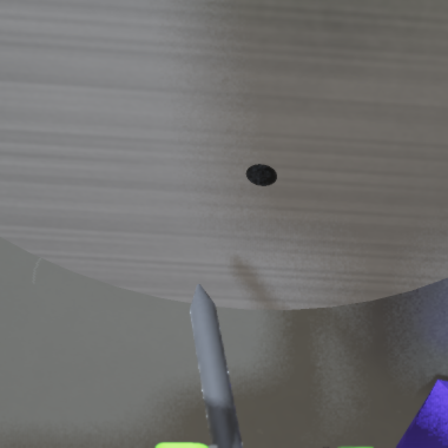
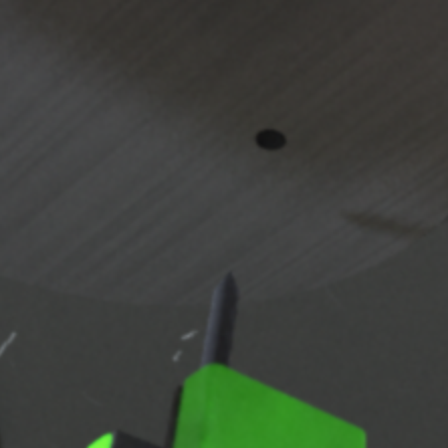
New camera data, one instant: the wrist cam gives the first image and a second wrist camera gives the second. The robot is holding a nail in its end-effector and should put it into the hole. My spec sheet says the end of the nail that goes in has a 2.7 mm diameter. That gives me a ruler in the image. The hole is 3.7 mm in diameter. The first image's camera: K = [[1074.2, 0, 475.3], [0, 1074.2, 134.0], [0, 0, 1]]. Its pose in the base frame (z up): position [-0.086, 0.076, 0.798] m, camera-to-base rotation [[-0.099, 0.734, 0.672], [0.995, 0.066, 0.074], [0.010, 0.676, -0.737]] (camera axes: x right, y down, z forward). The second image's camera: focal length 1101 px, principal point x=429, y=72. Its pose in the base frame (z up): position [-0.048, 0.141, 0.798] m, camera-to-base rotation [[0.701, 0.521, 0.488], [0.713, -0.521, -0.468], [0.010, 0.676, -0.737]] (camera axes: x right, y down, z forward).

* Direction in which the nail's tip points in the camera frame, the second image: [-0.08, -0.38, 0.92]
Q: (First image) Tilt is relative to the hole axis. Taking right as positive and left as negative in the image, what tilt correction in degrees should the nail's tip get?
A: 14°
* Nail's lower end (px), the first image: x=198, y=285
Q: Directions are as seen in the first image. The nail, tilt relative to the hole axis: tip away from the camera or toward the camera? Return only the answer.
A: Away
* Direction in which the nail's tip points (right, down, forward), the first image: [-0.32, -0.51, 0.80]
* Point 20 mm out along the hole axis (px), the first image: x=236, y=307
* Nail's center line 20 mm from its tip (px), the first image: x=222, y=418
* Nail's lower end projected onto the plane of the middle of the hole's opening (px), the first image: x=224, y=173
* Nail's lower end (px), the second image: x=230, y=272
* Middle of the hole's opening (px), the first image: x=261, y=175
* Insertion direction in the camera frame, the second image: [-0.01, -0.68, 0.74]
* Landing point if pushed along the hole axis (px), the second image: x=247, y=157
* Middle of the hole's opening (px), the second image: x=270, y=139
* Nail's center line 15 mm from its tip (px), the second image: x=216, y=356
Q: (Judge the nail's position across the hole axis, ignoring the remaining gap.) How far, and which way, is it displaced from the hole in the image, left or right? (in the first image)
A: 4.3 mm left
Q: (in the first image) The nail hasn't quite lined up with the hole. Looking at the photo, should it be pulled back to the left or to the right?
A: It should be pulled back to the right.
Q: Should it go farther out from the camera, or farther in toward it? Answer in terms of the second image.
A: Farther in toward the camera, 3.7 mm.
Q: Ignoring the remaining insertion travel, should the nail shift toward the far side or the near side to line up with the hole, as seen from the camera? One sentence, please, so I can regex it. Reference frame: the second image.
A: It should shift toward the near side.
